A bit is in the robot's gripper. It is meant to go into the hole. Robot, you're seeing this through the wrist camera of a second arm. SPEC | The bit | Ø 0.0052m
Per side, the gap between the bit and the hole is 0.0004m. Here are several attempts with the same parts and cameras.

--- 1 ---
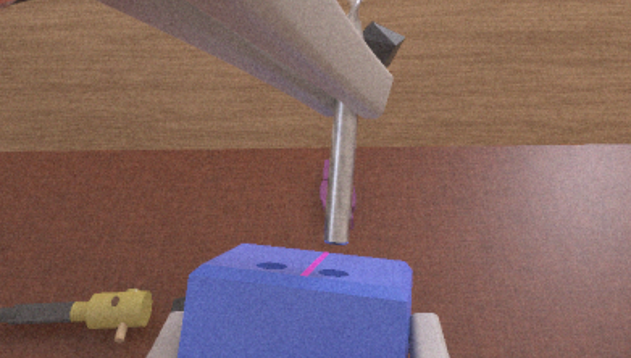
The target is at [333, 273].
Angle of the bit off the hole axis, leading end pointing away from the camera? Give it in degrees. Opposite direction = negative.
0
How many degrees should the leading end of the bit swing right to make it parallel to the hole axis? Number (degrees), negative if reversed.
0
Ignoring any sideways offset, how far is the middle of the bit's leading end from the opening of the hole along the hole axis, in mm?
5.3 mm

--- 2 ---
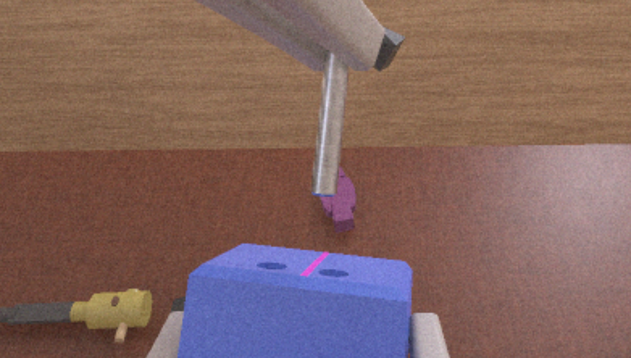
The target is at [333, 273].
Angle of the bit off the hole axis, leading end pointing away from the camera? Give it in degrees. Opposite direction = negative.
3
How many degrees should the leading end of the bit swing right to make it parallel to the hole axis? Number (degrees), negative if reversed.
1
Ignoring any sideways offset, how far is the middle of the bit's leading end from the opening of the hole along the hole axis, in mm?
13.9 mm

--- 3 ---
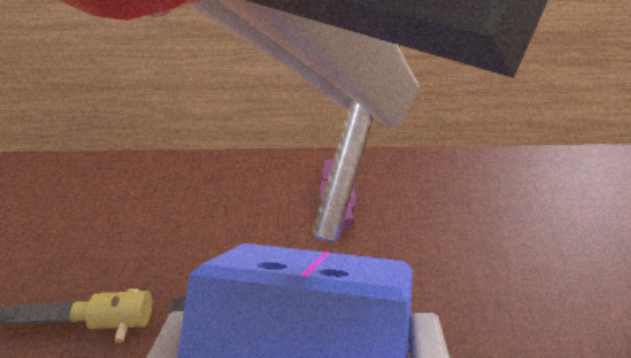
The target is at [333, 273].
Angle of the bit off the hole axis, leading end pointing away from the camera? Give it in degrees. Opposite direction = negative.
11
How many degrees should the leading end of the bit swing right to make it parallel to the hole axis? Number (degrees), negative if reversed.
12
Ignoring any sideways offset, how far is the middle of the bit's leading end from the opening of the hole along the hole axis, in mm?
6.6 mm
